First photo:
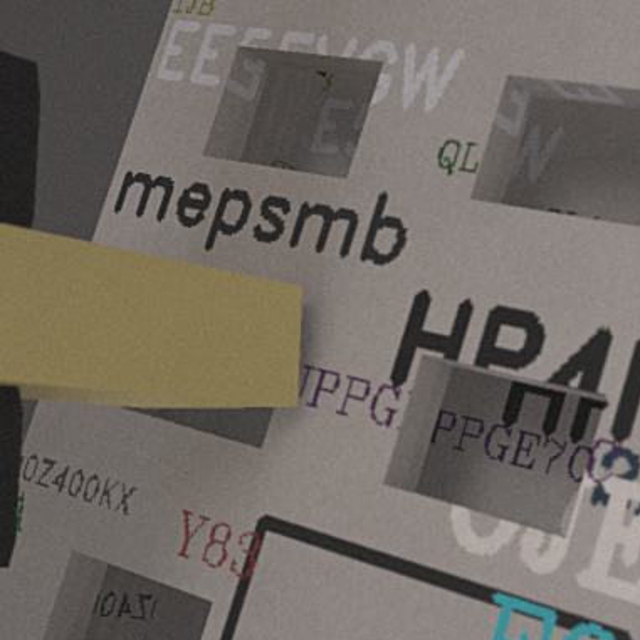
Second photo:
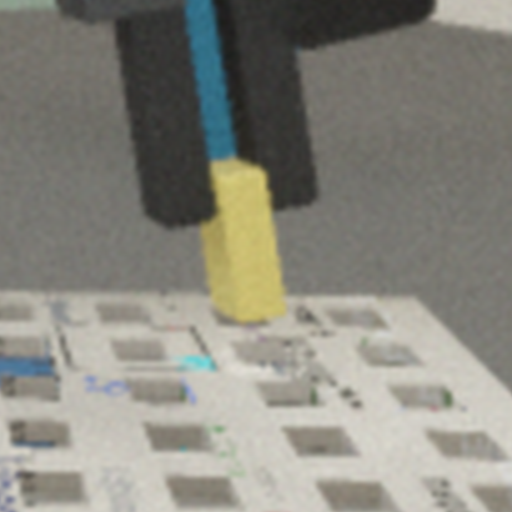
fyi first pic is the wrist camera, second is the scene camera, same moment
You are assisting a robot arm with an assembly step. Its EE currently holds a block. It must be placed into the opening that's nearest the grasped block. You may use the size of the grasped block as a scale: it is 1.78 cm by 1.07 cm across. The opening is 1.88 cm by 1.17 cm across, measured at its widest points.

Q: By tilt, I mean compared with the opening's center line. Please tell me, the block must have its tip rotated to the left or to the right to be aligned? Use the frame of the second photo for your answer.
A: To the left.
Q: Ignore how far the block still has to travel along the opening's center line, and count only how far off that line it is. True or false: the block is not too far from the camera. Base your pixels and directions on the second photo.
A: True
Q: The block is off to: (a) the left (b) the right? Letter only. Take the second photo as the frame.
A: b
